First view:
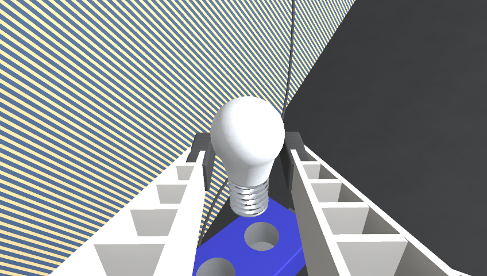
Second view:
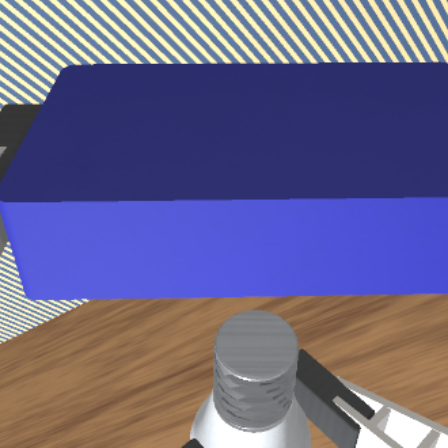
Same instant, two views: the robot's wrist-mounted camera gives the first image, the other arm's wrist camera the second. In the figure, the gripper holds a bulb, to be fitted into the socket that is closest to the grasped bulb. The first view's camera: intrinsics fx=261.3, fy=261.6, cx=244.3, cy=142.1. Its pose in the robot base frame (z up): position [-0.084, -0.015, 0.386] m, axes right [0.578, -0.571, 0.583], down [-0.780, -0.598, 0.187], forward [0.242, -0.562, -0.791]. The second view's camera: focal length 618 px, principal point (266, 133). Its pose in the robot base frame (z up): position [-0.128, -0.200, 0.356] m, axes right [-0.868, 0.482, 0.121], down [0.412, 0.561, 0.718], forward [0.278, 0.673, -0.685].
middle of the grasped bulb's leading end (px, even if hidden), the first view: (249, 204)

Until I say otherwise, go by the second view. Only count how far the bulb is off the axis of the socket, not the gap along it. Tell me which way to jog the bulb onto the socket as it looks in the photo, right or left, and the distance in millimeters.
Left, 9.3 millimeters
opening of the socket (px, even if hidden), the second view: (200, 211)
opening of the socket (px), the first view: (261, 235)
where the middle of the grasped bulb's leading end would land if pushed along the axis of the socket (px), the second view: (256, 220)
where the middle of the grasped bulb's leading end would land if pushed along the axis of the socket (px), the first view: (252, 249)
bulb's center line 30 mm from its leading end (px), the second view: (251, 429)

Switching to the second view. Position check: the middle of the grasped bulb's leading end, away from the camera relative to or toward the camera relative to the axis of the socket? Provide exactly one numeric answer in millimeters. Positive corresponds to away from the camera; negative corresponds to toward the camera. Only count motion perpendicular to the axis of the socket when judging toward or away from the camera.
-2.8

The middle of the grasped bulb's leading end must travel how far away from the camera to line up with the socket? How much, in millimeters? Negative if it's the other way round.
2.8

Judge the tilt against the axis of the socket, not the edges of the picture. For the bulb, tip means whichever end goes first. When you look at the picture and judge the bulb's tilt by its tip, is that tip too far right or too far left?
The tip is too far right.

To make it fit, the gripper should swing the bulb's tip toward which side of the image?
Left
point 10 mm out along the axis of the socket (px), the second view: (203, 254)
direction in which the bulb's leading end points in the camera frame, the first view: [0.03, 0.87, 0.50]
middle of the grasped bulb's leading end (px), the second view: (256, 341)
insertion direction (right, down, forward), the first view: [0.06, 0.85, 0.52]
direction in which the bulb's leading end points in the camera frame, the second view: [0.05, -0.84, -0.55]

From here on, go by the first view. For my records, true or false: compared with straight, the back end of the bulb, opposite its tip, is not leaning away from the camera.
False
